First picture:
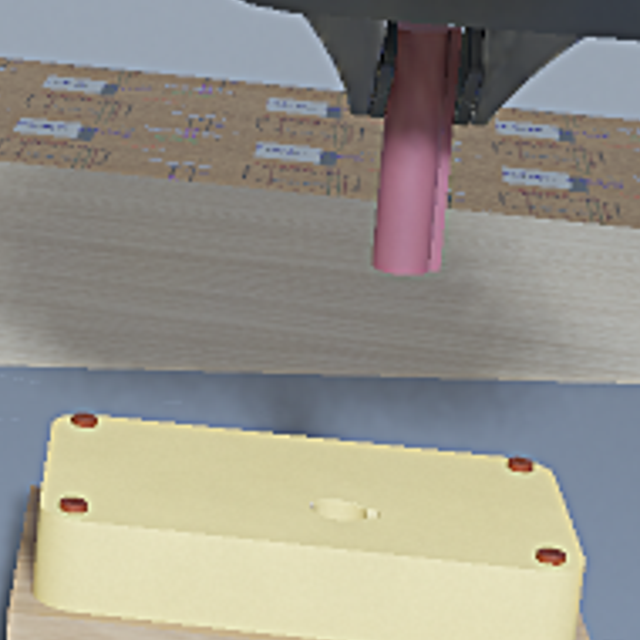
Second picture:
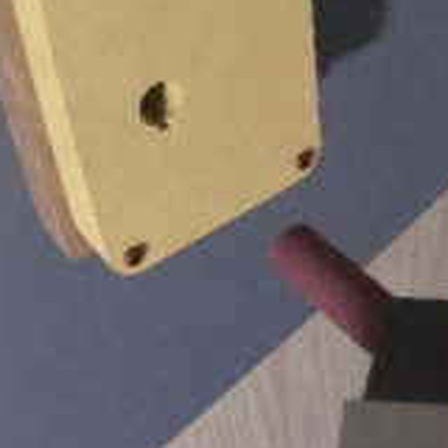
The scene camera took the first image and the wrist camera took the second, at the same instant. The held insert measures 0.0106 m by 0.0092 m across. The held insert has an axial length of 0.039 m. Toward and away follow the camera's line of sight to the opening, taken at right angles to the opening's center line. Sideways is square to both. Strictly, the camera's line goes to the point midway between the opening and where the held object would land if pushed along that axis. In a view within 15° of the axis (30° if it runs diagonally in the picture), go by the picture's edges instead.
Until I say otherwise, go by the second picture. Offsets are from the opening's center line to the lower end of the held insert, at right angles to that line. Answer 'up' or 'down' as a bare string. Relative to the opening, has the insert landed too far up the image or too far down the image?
down

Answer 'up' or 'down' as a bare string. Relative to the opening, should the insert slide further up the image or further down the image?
up
